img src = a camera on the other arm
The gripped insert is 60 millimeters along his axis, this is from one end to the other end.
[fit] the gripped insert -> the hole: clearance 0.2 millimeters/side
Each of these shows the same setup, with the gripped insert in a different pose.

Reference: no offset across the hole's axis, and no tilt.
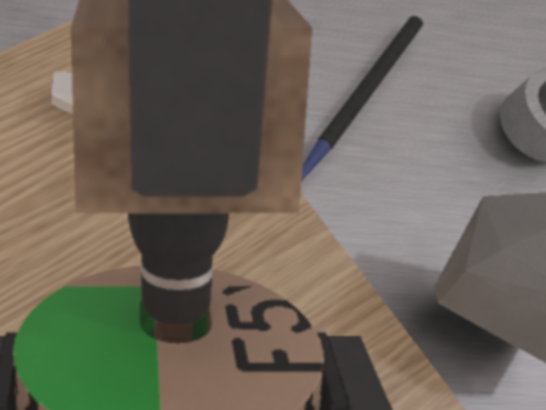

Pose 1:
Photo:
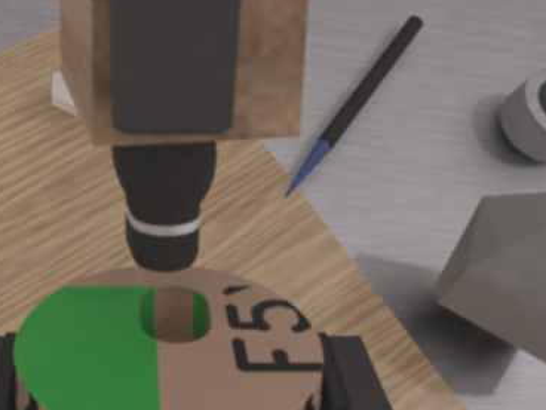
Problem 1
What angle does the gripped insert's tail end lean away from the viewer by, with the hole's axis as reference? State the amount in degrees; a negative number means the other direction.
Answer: 4

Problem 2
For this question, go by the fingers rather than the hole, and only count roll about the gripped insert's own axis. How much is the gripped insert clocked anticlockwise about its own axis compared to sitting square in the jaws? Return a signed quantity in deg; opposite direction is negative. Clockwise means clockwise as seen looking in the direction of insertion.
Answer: 11

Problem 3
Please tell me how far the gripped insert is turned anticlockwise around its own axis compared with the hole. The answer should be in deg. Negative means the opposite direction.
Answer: 10

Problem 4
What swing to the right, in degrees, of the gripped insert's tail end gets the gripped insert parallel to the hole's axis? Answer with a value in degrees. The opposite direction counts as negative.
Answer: 0

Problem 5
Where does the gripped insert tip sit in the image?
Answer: [161, 252]

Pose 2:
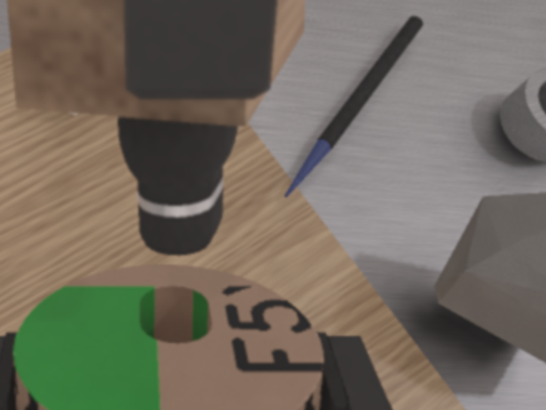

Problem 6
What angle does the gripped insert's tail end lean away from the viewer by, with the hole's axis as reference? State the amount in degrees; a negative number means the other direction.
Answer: 0

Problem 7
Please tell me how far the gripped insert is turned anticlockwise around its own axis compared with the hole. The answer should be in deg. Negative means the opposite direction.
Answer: -19

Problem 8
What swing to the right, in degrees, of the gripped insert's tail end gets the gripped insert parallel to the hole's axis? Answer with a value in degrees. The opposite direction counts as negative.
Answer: 2

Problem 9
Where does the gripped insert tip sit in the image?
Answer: [182, 232]

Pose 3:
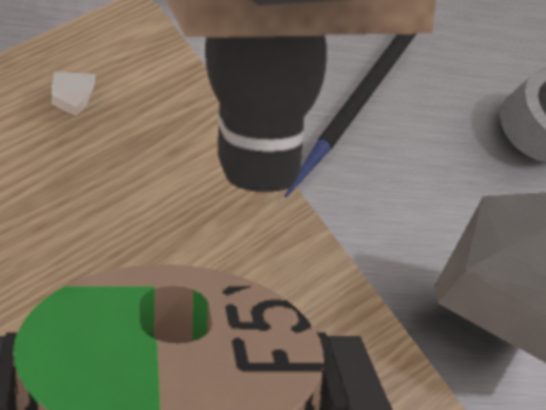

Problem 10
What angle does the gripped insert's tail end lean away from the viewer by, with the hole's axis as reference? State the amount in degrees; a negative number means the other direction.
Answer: 0

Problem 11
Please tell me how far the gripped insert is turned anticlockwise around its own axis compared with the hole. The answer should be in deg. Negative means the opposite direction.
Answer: 4

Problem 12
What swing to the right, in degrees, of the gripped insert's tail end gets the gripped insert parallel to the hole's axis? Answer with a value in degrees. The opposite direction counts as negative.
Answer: 0

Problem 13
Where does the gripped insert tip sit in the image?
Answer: [257, 171]

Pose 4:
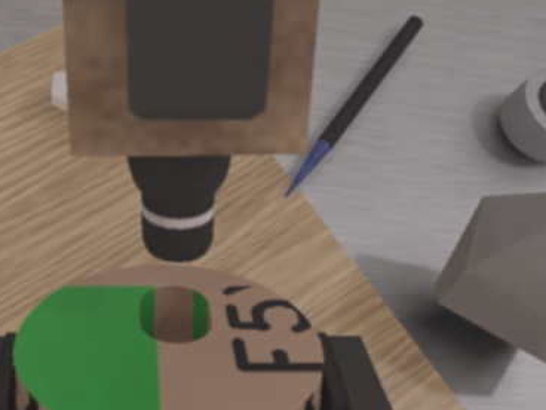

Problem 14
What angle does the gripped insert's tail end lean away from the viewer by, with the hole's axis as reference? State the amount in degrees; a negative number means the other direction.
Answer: -6

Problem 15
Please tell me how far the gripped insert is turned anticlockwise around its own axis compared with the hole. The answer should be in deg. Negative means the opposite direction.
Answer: 0

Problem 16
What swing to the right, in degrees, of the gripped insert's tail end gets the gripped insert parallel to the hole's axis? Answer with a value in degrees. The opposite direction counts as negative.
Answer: 0

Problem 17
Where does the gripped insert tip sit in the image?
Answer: [176, 235]
